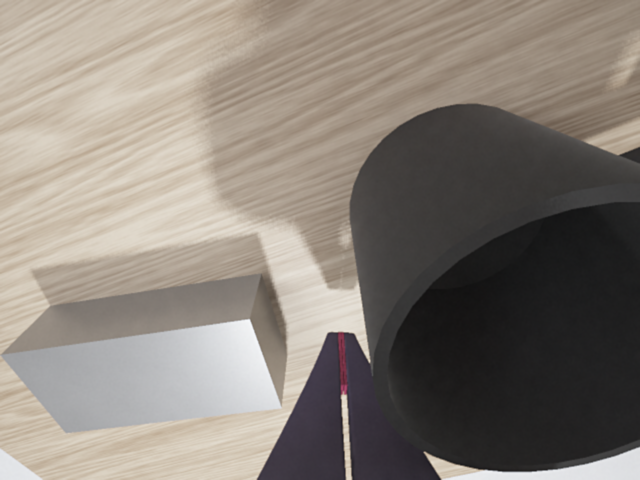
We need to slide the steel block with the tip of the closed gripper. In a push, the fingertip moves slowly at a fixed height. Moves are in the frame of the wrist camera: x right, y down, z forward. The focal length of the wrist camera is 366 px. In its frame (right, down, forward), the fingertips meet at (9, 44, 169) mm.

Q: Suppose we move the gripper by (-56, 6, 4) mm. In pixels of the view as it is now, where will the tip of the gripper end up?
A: (220, 346)

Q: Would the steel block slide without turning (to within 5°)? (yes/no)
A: yes
